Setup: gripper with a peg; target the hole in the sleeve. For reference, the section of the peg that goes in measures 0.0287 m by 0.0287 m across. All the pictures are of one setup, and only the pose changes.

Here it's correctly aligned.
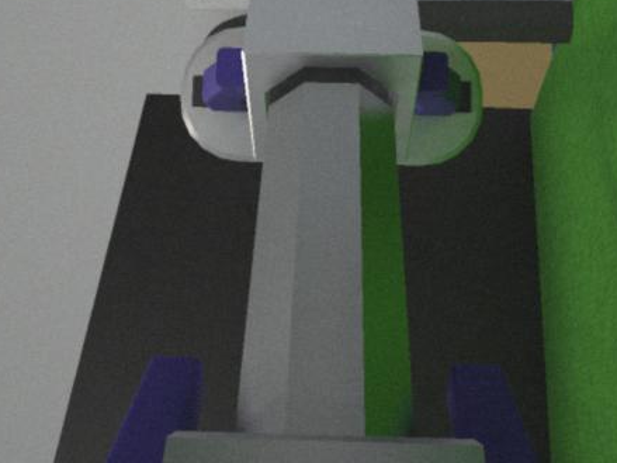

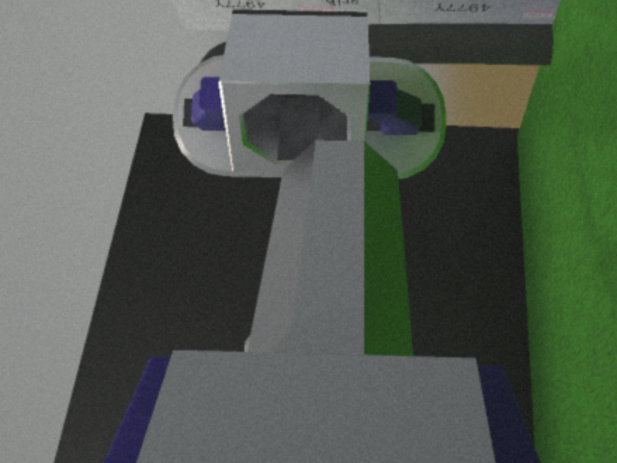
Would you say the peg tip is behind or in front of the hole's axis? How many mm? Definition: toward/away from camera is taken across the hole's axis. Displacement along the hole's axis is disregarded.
4.7 mm in front

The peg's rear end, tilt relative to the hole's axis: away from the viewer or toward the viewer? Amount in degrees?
21 degrees toward
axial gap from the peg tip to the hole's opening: 22.1 mm

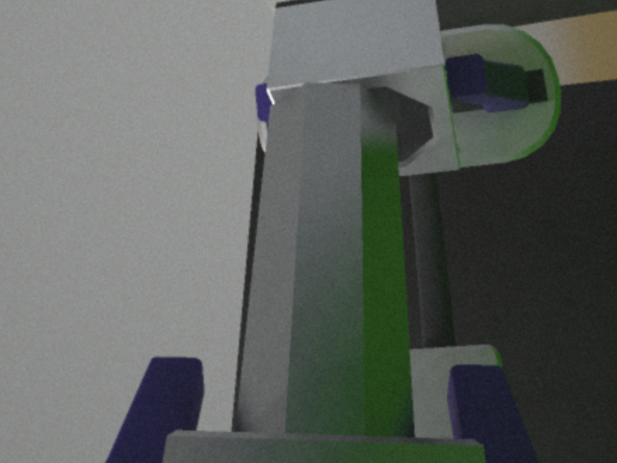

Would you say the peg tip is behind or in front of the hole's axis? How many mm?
3.6 mm in front

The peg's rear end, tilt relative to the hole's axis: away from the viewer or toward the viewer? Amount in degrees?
0 degrees
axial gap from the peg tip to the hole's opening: 0.2 mm

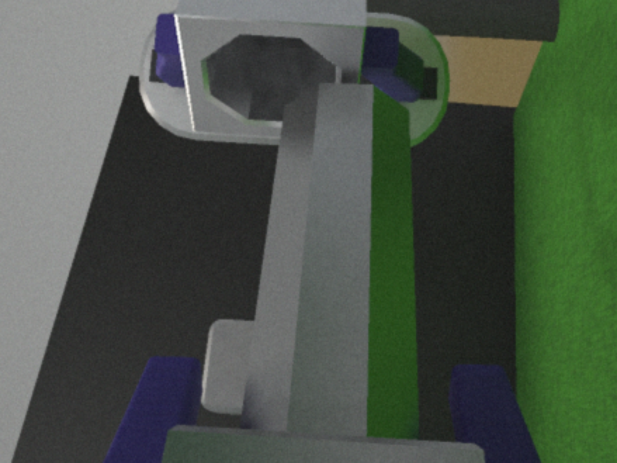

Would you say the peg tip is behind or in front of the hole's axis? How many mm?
9.5 mm behind

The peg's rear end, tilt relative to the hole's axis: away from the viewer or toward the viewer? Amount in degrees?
1 degree toward
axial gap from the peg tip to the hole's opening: 2.3 mm

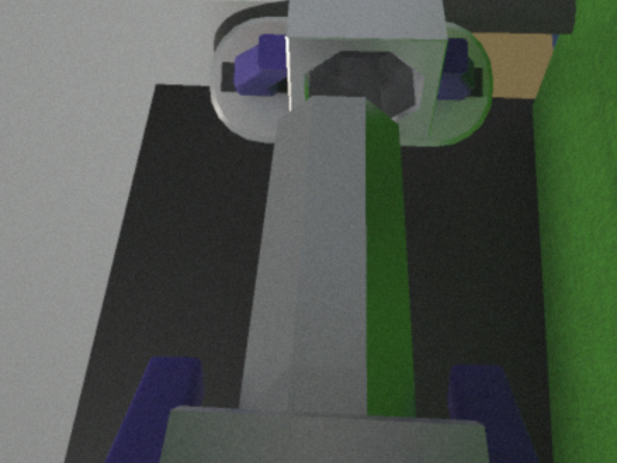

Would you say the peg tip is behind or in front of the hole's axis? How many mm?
4.8 mm in front

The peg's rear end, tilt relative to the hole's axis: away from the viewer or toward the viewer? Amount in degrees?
7 degrees toward
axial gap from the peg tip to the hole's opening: 19.2 mm
